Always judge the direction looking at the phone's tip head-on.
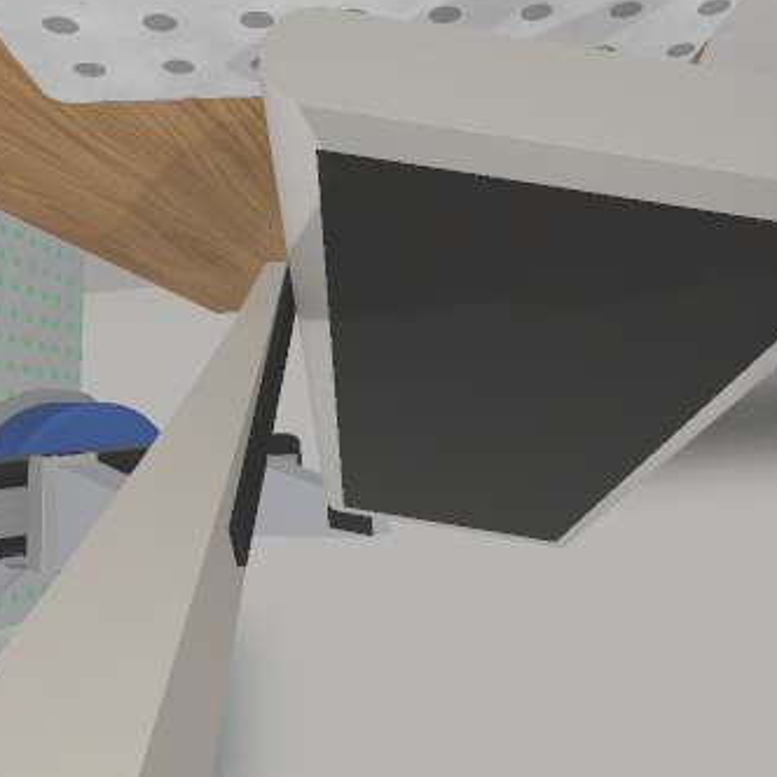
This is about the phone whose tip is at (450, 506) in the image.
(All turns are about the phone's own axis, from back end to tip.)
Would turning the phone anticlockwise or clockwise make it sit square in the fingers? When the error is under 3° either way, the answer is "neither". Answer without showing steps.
Clockwise
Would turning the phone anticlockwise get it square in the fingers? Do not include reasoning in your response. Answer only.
No
